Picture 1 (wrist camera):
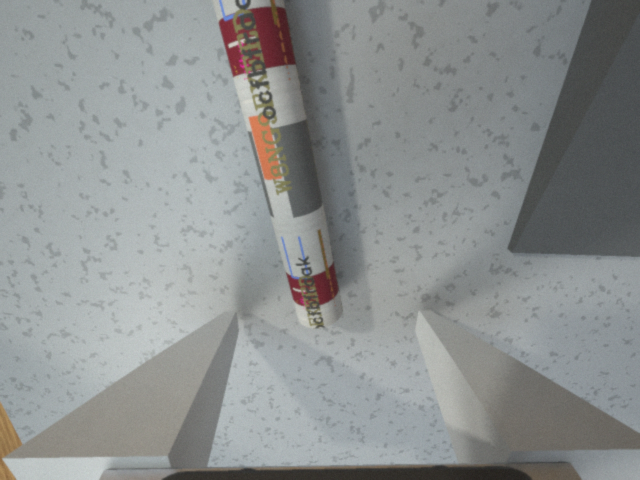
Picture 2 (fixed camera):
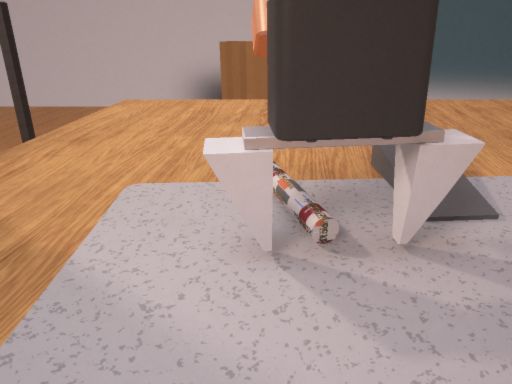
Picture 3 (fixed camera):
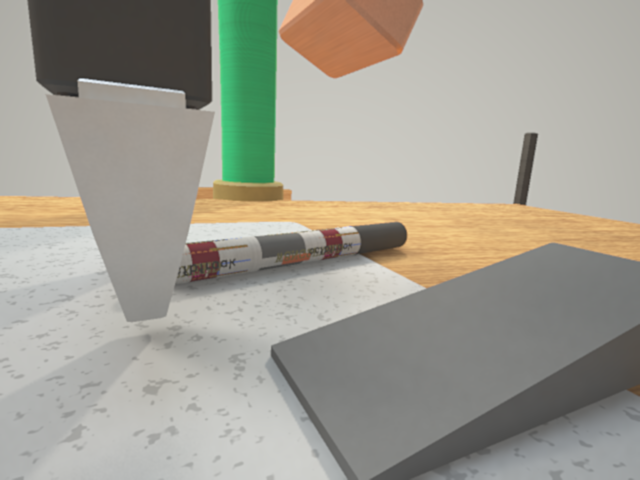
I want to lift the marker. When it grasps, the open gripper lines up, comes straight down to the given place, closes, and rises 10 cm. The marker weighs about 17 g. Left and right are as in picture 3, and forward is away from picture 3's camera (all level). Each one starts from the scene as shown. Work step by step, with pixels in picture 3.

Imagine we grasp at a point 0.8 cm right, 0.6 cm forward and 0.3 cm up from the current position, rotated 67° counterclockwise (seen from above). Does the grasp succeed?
Open fingertips: (79, 268) and (257, 272)
Their height above the table: 0.6 cm
Way in: clear.
The fingers overlap it by 1.0 cm from their tips.
They meet a corner or a slope.
That's too steep for friction to hold.
Answer: No.

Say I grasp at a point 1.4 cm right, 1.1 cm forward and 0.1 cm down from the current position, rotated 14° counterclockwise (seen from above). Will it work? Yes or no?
Open fingertips: (162, 257) and (230, 302)
Their height above the table: 0.3 cm
Way in: clear.
The fingers overlap it by 1.3 cm from their tips.
Width at the pads: 1.5 cm
Once gripped, the pads press on it head-on.
Weight: about 17 g
Center of mass: (307, 246), 6.0 cm horizontally from the middle of where it's gripped
The pads can hold that.
Answer: Yes

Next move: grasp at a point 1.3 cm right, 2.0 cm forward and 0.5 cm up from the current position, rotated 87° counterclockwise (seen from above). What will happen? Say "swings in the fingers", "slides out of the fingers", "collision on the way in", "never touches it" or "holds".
Open fingertips: (103, 262) and (270, 251)
Their height above the table: 0.9 cm
Way in: a finger hits the marker at (269, 234).
Answer: collision on the way in
